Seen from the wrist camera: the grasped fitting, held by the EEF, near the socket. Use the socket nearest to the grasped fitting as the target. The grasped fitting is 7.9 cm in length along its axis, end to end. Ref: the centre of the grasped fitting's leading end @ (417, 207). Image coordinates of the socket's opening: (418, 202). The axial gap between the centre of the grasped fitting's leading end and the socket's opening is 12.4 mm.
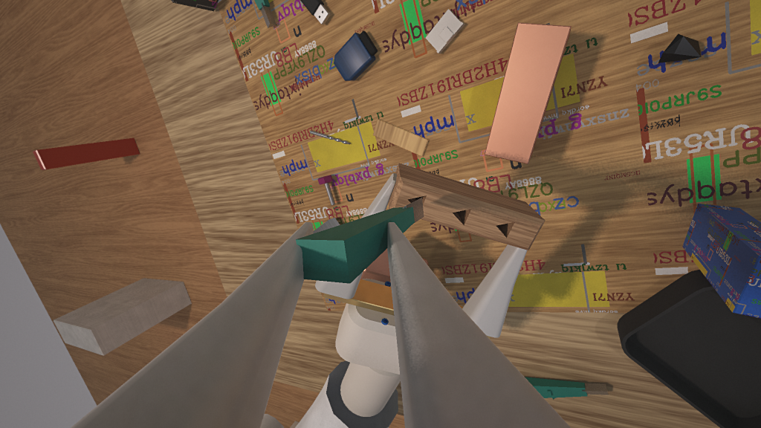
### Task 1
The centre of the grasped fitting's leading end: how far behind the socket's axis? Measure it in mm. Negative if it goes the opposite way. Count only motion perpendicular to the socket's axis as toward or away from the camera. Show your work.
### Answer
Tip at (417, 207), socket at (418, 202)
Gap along the axis ≈ 12.4 mm
Pushed straight in, it lands at (416, 198)
Its miss has a component of 4.5 px toward the viewer
Scale that way ≈ 1.75 px/mm
Offset = 4.5 / 1.75 = 2.6 mm
Answer: -2.6

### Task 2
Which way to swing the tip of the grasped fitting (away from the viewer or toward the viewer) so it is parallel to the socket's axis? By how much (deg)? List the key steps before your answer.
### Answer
Tip at (417, 207)
50 mm back along its center line: (369, 234)
If it were straight, that would be at (429, 257)
The difference has a component of 28.8 px toward the viewer
At about 2.41 px/mm, that's 28.8 / 2.41 = 12.0 mm
Its tail end leans asin(12.0 / 50) = 14° that way, so its tip points away from the viewer
Answer: 14 deg toward

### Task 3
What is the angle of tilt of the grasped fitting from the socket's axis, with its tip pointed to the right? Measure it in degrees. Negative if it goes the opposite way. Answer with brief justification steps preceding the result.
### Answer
Tip at (417, 207)
50 mm back along its center line: (369, 234)
If it were straight, that would be at (429, 257)
The difference has a component of 53.1 px to the left
At about 2.71 px/mm, that's 53.1 / 2.71 = 19.6 mm
Its tail end leans asin(19.6 / 50) = 23° that way, so its tip points to the right
Answer: 23

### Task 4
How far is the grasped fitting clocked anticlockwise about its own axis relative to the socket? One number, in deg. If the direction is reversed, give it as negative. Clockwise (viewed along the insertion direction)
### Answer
27
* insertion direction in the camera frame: [0.02, -0.40, 0.91]
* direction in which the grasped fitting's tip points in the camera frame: [0.46, -0.23, 0.86]
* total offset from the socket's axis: 2.6 mm
